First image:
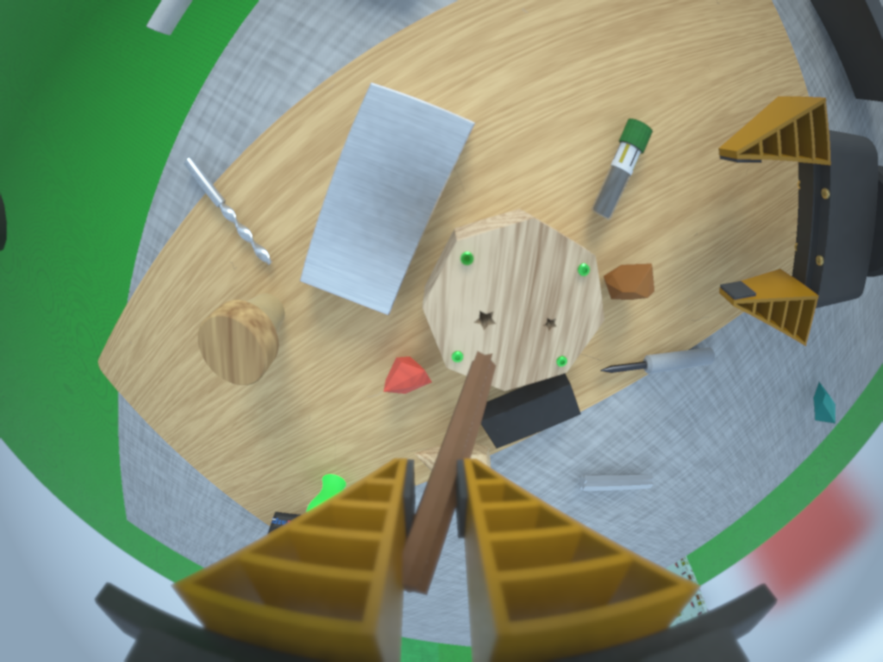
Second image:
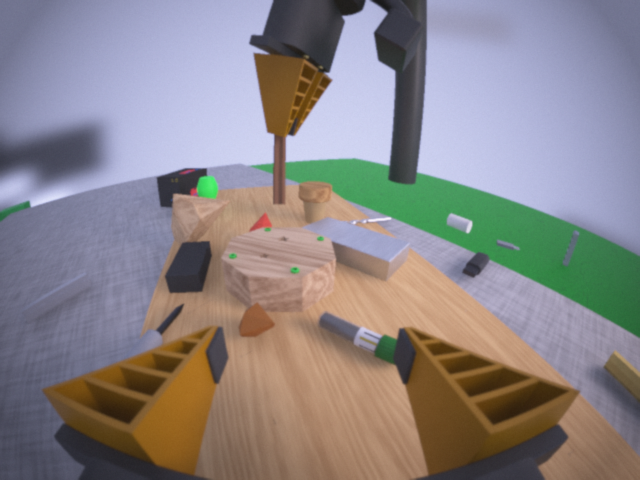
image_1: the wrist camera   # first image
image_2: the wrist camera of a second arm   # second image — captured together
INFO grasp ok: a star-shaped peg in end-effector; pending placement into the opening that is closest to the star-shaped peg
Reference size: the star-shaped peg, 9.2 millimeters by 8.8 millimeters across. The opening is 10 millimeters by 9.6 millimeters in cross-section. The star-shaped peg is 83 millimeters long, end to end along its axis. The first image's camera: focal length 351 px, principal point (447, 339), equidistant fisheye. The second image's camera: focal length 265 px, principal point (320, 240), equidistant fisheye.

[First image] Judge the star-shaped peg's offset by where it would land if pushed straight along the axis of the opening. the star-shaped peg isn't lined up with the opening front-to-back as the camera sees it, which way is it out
back, away from the camera
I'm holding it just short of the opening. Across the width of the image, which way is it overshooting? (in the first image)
To the left.
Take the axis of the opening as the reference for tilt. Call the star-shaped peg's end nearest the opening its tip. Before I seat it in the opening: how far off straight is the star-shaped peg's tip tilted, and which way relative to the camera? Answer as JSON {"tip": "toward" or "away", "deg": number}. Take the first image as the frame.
{"tip": "toward", "deg": 1.8}
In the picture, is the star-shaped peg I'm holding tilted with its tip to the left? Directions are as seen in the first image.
No
